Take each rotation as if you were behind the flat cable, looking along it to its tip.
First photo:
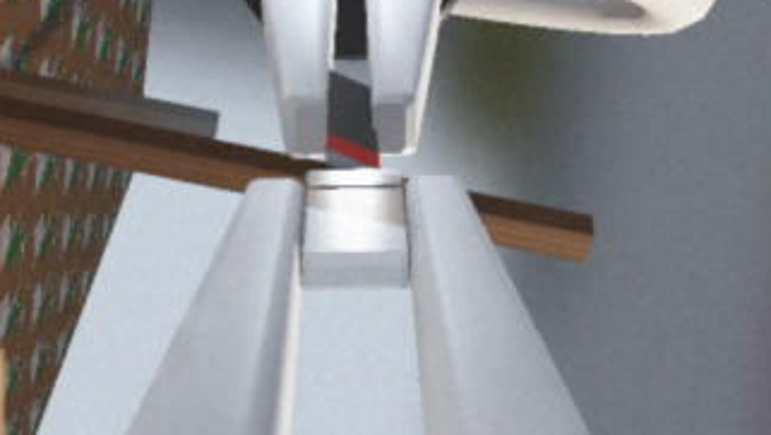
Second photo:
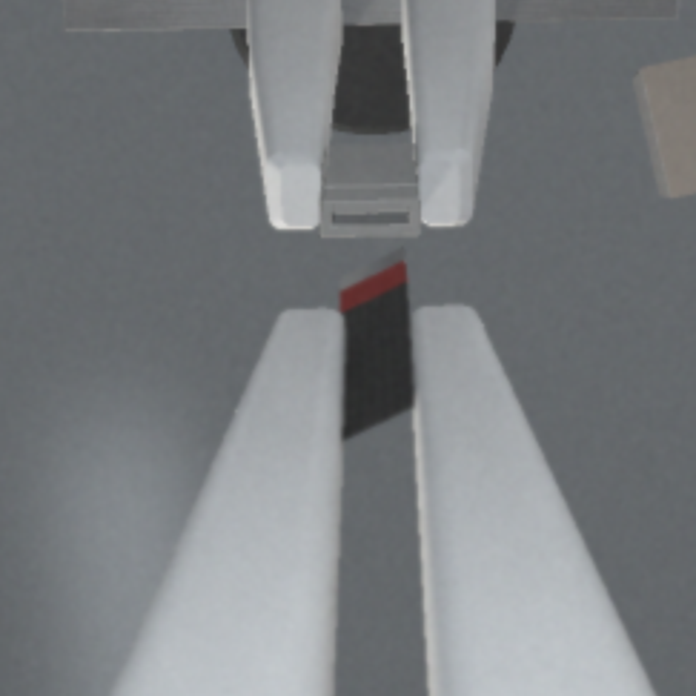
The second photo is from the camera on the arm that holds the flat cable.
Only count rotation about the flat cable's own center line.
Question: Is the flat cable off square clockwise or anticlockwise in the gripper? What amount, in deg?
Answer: anticlockwise, 26°
